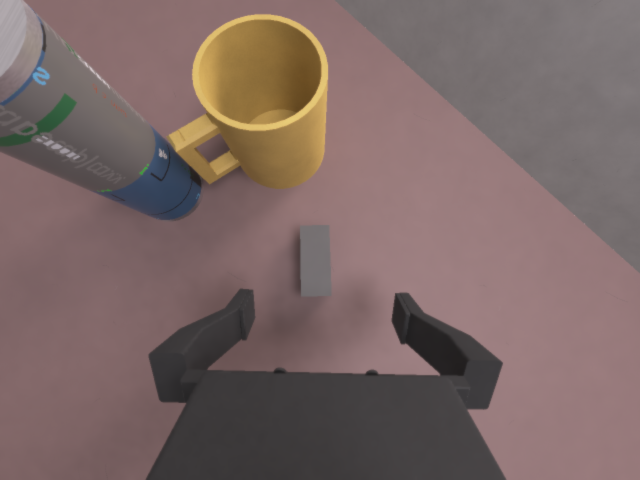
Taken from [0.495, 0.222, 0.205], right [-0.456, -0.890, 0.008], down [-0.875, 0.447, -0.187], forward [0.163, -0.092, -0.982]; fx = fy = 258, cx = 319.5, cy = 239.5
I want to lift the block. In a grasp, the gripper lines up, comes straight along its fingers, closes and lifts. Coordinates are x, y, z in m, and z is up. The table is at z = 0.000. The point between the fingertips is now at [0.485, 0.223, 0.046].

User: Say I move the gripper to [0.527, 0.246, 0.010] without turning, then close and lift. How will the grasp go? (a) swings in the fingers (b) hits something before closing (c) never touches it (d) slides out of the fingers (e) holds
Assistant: b

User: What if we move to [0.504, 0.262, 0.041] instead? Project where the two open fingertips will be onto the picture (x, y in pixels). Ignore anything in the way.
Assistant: [186, 304] and [321, 308]
